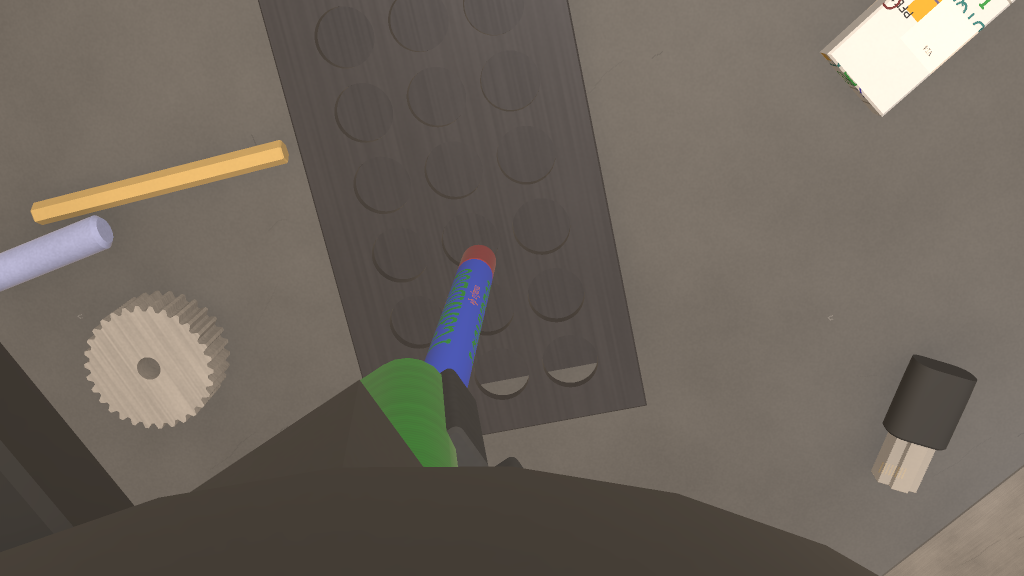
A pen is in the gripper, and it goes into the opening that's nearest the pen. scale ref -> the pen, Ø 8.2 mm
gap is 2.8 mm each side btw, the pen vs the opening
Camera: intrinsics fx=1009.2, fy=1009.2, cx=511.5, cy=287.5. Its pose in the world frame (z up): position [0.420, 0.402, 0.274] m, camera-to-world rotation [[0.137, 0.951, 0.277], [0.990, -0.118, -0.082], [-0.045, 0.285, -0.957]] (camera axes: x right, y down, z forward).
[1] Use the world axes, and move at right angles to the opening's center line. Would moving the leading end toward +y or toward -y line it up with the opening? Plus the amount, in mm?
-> 1.8 mm -y

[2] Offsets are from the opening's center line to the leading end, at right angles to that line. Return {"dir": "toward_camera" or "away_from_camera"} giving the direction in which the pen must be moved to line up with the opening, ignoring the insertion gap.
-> {"dir": "toward_camera"}

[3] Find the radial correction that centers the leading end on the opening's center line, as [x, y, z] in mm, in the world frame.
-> [-4.3, -1.8, 0.0]

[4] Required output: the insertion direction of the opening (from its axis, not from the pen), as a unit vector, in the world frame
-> [0.00, 0.00, -1.00]

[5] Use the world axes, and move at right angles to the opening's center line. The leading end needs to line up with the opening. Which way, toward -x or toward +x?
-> -x

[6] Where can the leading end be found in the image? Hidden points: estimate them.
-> (479, 260)

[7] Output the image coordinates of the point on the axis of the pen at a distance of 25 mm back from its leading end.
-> (470, 290)

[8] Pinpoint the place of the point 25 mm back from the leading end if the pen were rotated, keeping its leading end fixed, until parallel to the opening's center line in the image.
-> (470, 290)

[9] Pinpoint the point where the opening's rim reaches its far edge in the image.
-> (461, 267)

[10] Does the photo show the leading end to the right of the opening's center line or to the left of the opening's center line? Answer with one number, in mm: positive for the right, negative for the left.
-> 3.5

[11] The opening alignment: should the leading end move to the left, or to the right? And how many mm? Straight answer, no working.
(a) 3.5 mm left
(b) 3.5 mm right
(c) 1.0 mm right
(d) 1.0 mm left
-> a

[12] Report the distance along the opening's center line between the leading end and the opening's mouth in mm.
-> Unclear from nearly end-on: roughly 0 to 19 mm. A look from the side would help.

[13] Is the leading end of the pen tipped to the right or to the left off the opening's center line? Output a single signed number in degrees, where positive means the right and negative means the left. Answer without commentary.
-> 0

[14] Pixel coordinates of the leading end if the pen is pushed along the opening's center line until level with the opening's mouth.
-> (480, 257)

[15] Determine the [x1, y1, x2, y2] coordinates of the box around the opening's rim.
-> [441, 213, 498, 268]

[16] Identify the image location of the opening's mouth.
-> (470, 241)

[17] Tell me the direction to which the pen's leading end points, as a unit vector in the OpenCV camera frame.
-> [0.05, -0.28, 0.96]

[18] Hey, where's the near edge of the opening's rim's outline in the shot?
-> (478, 214)
